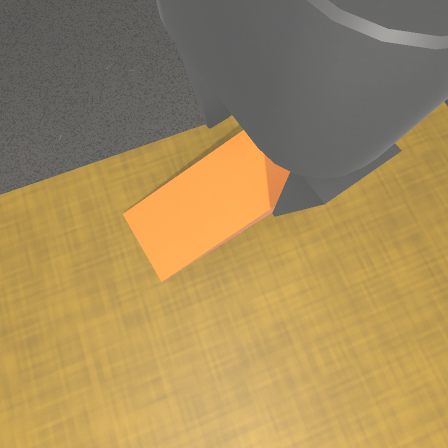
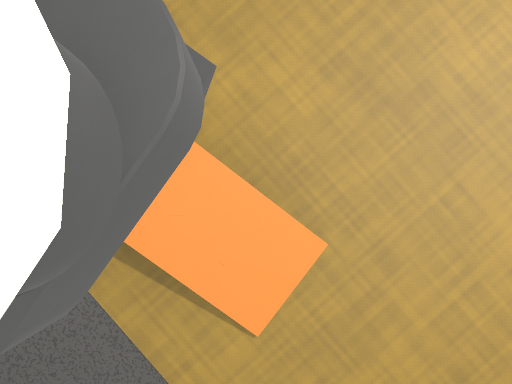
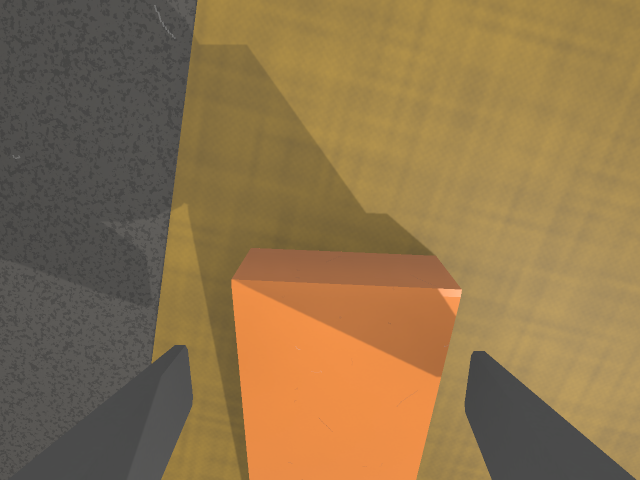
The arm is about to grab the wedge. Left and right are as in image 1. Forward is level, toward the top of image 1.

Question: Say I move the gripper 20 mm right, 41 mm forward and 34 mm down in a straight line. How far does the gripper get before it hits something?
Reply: About 9 mm
